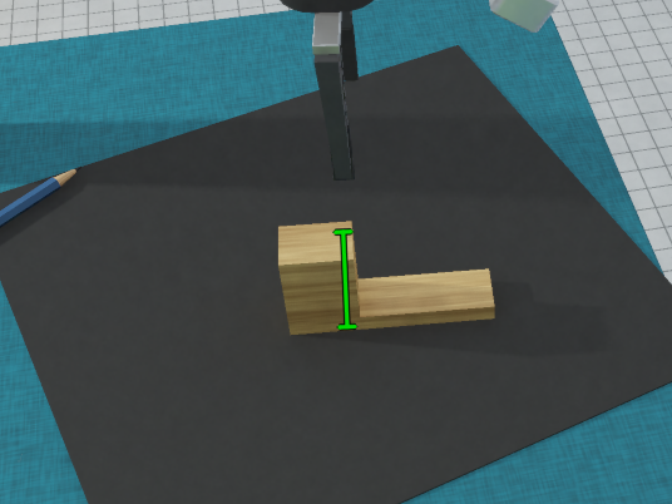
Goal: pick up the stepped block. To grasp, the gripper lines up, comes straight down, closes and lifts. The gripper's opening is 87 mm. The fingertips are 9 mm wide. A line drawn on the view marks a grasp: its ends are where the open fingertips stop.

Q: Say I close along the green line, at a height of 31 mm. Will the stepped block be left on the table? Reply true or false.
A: false
